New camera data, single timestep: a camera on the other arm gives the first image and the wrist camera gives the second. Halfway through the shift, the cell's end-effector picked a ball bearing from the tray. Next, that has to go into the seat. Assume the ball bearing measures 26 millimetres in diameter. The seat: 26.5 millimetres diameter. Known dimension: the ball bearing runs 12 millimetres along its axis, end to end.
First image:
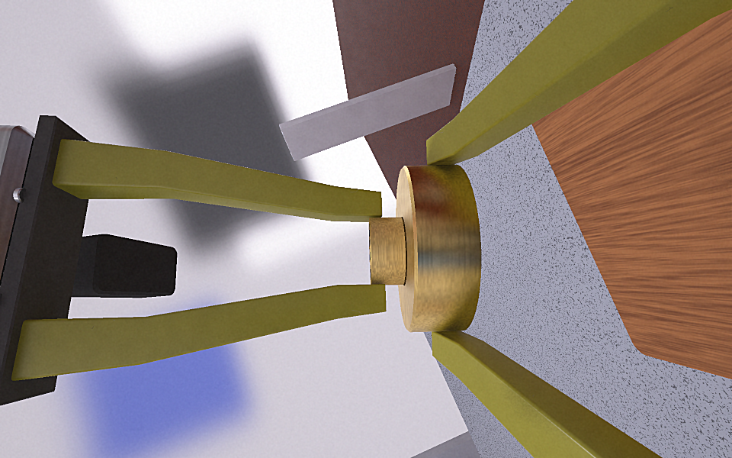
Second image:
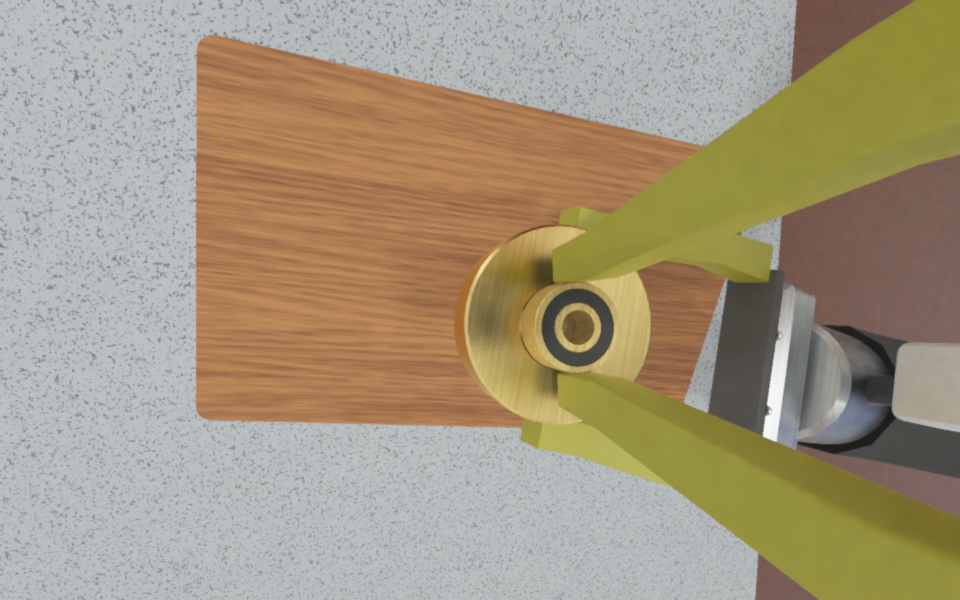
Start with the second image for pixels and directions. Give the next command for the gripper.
It's lined up and straight, so slide it straight in.
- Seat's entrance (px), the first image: (402, 250)
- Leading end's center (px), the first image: (401, 250)
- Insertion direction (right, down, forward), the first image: [1.00, -0.02, 0.01]
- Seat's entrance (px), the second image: (560, 326)
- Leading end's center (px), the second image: (561, 326)
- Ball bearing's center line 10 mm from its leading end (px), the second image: (575, 327)
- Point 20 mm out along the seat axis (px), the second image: (590, 328)
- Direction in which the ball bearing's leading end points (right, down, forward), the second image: [-0.22, 0.03, 0.97]
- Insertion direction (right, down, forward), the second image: [-0.22, 0.04, 0.97]
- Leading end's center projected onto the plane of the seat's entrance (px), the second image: (560, 326)
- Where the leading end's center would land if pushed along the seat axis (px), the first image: (402, 250)
